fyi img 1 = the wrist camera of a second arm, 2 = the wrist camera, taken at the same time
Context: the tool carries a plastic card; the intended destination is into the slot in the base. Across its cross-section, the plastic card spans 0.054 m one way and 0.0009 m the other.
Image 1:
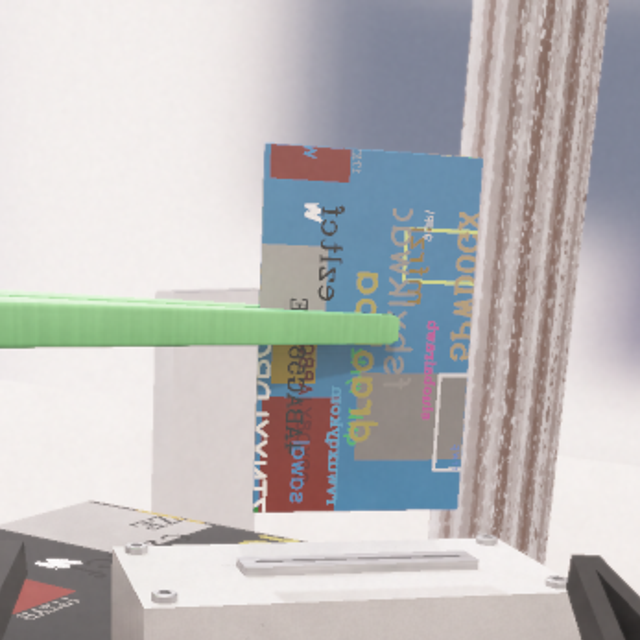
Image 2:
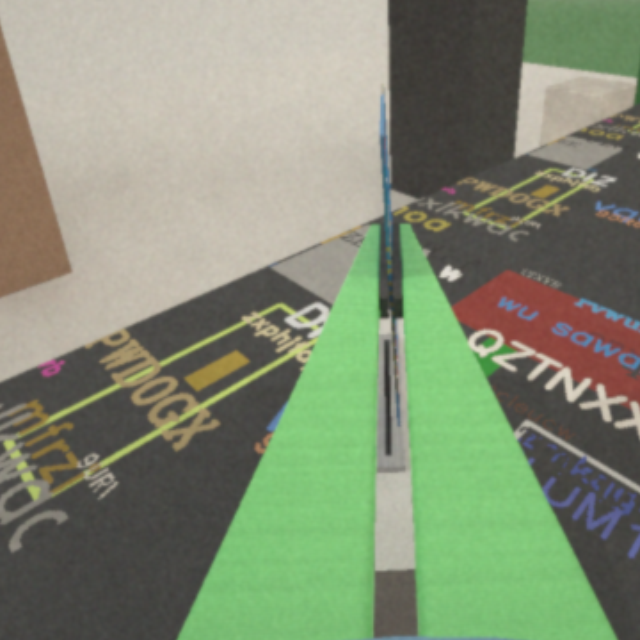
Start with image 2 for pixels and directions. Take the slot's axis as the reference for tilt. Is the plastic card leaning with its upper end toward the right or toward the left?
Its upper end is leaning toward the left.

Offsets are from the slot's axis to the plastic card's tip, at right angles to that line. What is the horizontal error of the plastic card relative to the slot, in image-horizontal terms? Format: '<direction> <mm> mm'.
right 3 mm

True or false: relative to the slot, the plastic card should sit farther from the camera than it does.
True
